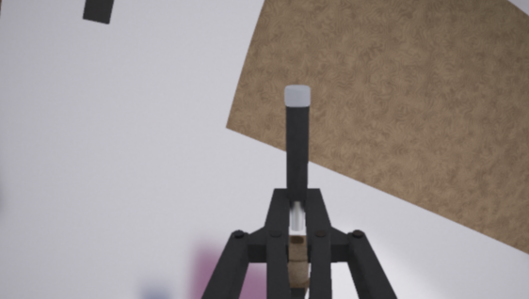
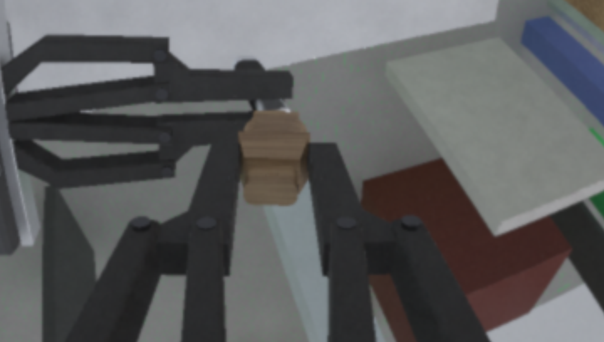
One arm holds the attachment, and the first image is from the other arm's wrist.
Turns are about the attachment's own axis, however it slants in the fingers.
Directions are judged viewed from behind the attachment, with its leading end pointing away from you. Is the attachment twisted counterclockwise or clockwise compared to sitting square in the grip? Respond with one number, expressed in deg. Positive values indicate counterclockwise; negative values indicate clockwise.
0

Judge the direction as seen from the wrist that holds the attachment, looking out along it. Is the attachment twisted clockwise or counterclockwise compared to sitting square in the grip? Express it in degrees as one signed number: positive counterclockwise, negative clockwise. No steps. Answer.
0
